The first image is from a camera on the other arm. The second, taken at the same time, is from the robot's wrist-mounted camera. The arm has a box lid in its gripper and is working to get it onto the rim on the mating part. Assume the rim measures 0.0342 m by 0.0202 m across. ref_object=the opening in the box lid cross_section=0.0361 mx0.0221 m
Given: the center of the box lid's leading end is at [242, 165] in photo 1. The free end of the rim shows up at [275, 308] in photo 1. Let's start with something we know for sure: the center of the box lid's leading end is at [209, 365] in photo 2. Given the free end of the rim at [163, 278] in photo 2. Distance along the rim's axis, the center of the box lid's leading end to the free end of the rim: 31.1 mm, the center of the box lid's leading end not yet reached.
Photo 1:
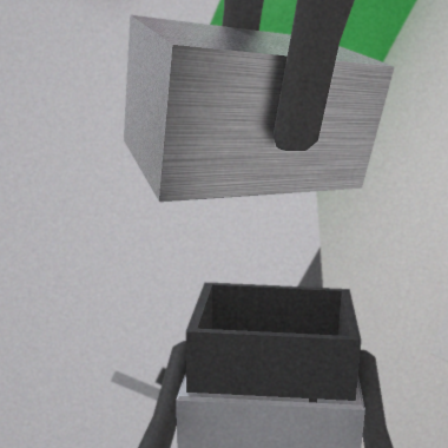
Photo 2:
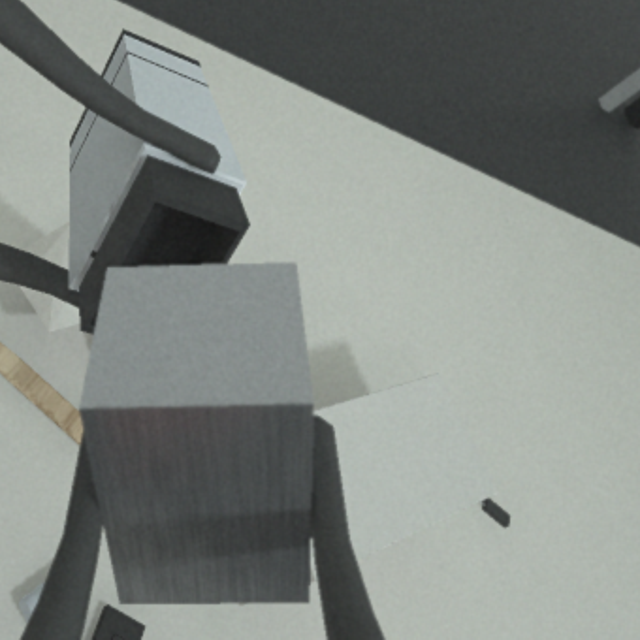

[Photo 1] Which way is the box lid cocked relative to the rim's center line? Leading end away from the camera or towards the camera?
away

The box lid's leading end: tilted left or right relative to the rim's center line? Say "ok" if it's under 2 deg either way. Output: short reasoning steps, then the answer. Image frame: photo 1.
Leading end at [242, 165]
20 mm back along its center line: [258, 64]
If it were straight, that would be at [244, 61]
The difference has a component of 14.5 px right
At about 5.43 px/mm, that's 14.5 / 5.43 = 2.7 mm
Its tail end leans asin(2.7 / 20) = 8° that way, so its leading end points left
=> left

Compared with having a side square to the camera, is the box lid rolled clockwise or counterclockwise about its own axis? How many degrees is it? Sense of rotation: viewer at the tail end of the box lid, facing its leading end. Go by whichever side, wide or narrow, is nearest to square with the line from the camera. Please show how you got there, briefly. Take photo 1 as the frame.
Across its leading end, its midline runs from [138, 168] to [325, 162]
Square to the camera, that would run from [139, 148] to [341, 181]
So it's rolled about 27° counterclockwise
=> 27 deg counterclockwise

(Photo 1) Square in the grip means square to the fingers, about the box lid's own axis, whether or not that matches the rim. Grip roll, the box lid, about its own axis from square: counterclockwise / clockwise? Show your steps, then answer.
Across its leading end, its midline runs from [138, 168] to [325, 162]
Square in the fingers, that would run from [137, 166] to [328, 164]
So it's rolled about 3° counterclockwise
=> counterclockwise

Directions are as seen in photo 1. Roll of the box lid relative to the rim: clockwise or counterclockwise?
counterclockwise

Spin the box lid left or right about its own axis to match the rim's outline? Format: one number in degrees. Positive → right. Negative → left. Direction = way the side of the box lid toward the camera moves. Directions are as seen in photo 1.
-31

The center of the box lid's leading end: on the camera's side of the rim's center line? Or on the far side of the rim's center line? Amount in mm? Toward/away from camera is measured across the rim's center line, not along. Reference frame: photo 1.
1.0 mm to the far side

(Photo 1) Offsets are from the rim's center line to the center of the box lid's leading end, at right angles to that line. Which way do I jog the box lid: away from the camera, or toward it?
toward

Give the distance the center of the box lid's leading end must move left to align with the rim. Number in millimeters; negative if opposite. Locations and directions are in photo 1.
-7.6
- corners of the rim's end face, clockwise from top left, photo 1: [204, 281], [349, 288], [361, 340], [185, 331]
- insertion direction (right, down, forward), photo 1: [-0.04, 0.96, 0.26]
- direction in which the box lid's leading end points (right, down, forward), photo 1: [-0.18, 0.91, 0.38]
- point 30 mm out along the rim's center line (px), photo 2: [183, 395]
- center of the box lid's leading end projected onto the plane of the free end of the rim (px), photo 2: [183, 248]
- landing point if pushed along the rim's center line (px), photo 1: [239, 305]

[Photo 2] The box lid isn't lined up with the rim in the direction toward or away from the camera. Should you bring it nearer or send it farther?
Farther

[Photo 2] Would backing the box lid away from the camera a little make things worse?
No
